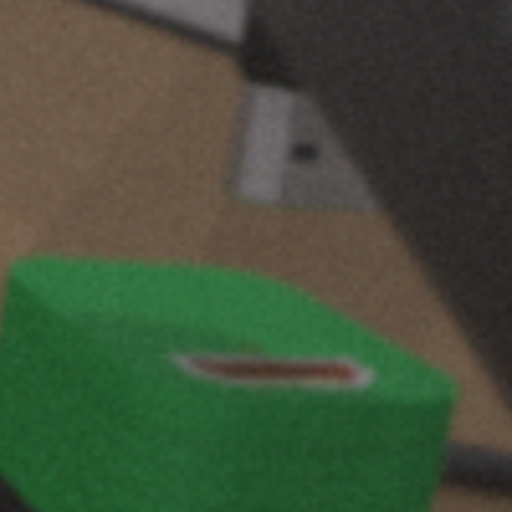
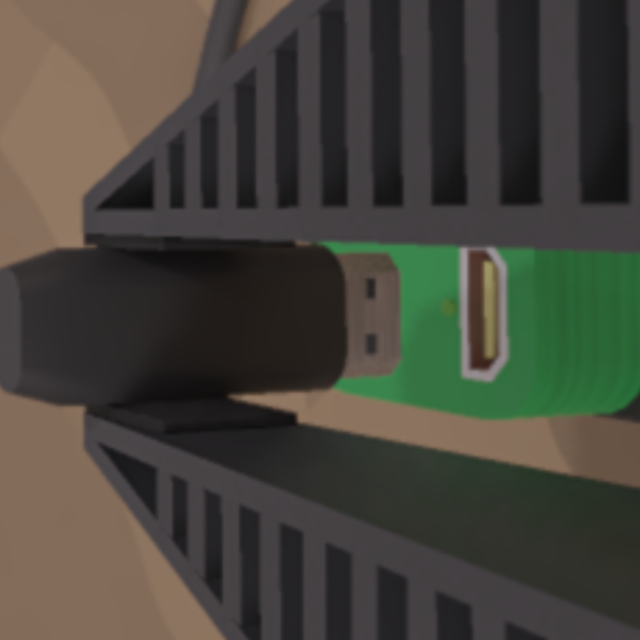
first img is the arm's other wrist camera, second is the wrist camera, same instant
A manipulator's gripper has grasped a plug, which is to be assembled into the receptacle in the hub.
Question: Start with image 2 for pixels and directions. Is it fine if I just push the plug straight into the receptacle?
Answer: Yes. It's lined up and straight, so push it straight in.
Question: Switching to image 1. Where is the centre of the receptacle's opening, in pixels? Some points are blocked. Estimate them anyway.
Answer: [280, 371]
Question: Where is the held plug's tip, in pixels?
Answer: [315, 203]
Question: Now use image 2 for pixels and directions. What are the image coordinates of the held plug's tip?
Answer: [388, 313]
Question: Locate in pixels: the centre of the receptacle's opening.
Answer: [483, 310]
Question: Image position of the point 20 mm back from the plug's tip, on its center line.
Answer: [237, 320]
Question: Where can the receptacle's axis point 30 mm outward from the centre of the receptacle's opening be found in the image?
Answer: [264, 318]
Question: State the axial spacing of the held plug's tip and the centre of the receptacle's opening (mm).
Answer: 13.5
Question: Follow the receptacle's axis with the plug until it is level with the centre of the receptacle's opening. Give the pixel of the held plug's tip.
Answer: [483, 310]
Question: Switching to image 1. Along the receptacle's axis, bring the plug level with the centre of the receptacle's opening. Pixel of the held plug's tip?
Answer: [281, 371]
